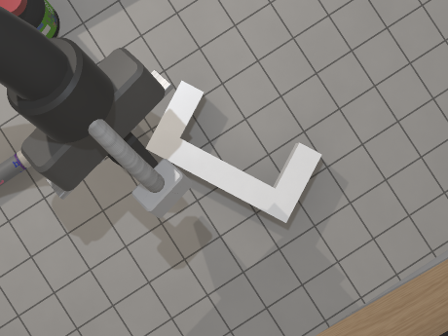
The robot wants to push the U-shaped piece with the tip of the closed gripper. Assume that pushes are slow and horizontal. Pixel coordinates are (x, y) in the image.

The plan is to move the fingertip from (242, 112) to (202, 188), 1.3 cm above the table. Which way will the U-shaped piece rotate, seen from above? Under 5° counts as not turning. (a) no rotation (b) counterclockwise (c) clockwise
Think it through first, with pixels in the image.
In the image, it goes mostly down.
The center of mass is at (228, 161).
The push's line passes left of the center of mass.
Pushing down, left of the center of mass, turns it counterclockwise.
Answer: b
